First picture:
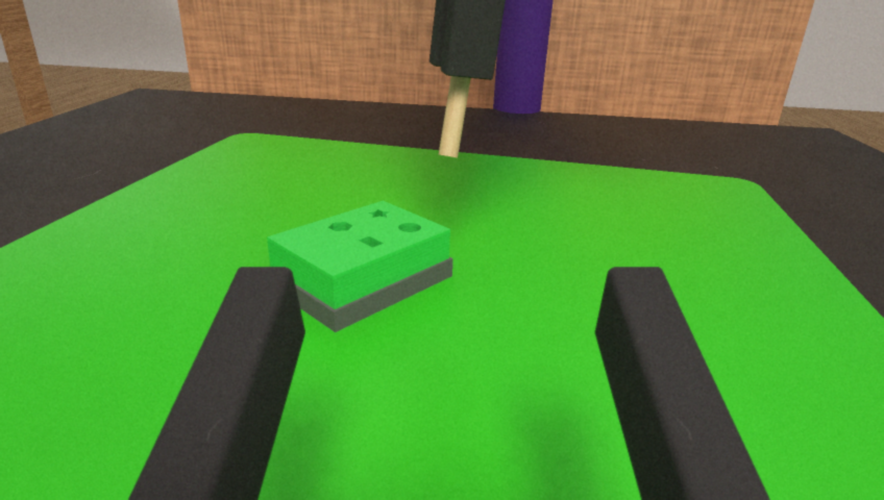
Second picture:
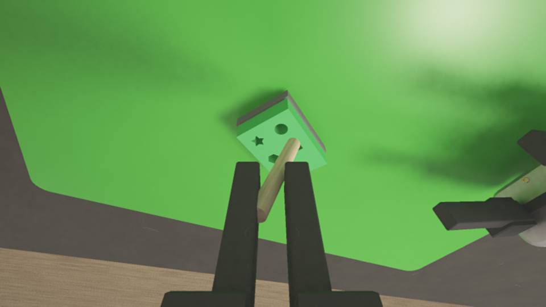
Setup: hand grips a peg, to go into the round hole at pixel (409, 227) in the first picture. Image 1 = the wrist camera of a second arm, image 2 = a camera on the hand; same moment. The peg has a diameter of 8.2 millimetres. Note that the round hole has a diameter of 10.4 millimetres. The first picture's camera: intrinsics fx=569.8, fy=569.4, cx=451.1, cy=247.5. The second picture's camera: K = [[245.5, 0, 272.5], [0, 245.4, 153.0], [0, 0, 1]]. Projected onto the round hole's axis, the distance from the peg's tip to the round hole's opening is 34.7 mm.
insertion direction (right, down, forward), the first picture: [-0.04, 0.90, 0.44]
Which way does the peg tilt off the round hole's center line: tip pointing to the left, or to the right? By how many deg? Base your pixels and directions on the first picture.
left, 7.6°
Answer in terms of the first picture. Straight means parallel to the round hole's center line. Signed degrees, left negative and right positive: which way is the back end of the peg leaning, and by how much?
+7.6°
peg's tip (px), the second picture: [293, 143]
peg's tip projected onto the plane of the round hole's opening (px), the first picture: [444, 231]
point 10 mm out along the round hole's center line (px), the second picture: [281, 137]
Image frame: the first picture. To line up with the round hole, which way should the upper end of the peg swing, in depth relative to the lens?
Toward the lens
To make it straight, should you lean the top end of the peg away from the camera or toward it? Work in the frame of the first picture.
toward
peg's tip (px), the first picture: [447, 156]
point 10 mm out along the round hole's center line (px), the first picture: [409, 206]
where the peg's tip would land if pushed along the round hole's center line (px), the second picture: [290, 112]
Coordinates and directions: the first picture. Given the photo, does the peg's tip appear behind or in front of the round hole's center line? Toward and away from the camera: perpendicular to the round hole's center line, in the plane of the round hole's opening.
in front
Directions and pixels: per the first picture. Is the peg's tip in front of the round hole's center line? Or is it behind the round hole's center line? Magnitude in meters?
in front, 0.003 m
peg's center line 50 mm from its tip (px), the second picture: [267, 194]
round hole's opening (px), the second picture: [281, 129]
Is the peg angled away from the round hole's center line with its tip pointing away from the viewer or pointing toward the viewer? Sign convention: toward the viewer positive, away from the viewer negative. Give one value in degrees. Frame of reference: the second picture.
-13.6
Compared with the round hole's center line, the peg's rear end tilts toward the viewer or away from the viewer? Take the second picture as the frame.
toward
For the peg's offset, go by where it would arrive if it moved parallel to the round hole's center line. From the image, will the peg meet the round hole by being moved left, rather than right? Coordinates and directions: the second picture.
Yes
